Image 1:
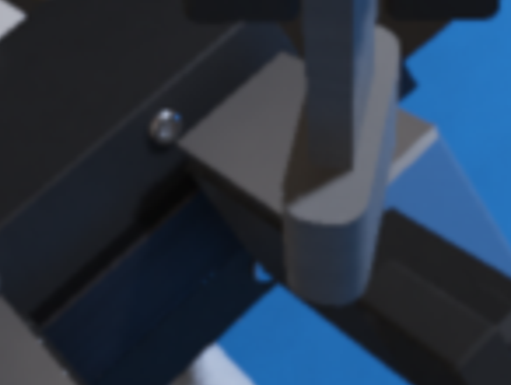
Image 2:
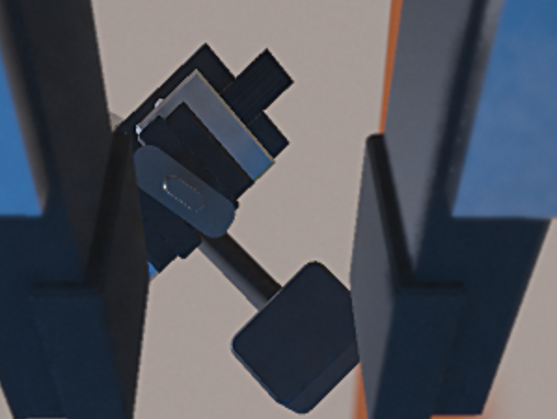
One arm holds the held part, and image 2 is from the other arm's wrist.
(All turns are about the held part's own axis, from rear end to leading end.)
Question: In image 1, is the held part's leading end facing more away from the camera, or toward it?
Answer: away
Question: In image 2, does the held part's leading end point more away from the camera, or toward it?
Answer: toward
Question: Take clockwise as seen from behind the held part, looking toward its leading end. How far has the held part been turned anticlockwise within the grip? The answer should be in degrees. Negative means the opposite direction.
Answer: -11
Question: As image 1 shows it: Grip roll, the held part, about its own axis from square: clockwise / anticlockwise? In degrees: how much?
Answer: 11° clockwise
